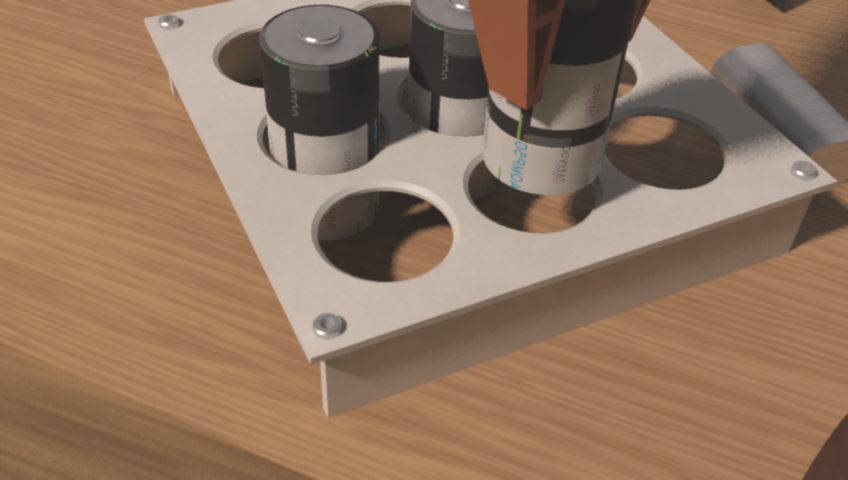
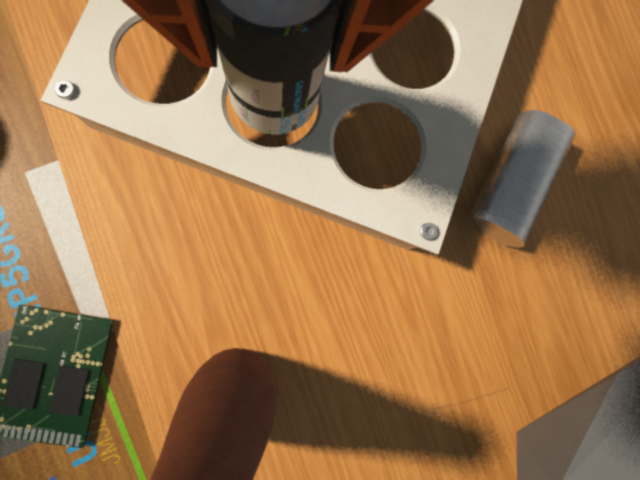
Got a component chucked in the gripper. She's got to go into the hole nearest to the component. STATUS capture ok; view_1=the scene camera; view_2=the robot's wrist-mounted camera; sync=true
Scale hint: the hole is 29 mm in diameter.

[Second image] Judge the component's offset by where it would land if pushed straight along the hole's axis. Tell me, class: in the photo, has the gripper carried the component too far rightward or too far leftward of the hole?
It has carried it too far rightward.
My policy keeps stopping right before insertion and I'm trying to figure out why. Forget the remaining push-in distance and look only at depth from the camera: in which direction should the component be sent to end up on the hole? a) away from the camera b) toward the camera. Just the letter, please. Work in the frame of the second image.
a
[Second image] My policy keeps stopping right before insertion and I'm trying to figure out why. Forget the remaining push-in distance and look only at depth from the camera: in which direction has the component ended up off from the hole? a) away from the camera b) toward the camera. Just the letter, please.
b
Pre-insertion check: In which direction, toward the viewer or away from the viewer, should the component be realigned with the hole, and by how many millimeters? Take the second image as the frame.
Away from the viewer, 1 mm
